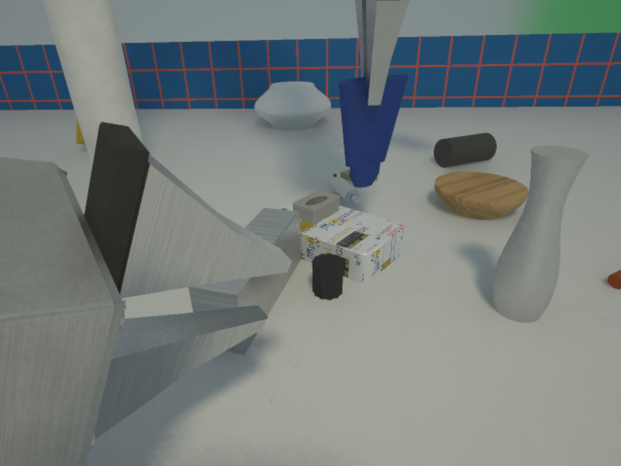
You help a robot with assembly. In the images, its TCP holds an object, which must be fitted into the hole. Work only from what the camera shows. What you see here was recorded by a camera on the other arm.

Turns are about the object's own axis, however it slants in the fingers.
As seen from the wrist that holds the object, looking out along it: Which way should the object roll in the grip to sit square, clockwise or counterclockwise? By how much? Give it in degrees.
17.4 degrees clockwise

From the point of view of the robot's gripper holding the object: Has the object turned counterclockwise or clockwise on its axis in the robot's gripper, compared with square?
counterclockwise

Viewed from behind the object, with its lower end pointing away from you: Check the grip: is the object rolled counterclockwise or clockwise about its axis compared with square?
counterclockwise
